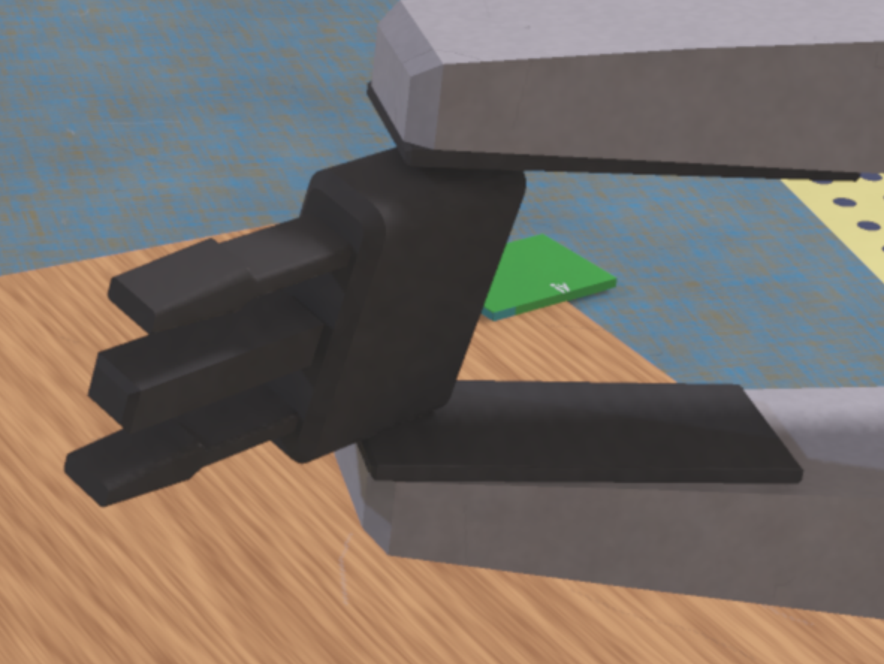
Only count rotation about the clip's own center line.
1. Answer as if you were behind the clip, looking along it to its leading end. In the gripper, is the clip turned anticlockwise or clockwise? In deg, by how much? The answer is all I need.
15.7 degrees anticlockwise
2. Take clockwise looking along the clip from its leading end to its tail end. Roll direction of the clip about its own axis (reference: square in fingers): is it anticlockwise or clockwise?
Clockwise
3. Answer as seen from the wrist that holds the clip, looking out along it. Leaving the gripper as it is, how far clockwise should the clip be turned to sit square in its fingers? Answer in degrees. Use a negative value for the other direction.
+15.7
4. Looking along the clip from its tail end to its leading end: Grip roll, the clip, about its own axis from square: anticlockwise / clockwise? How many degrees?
15.7 degrees anticlockwise
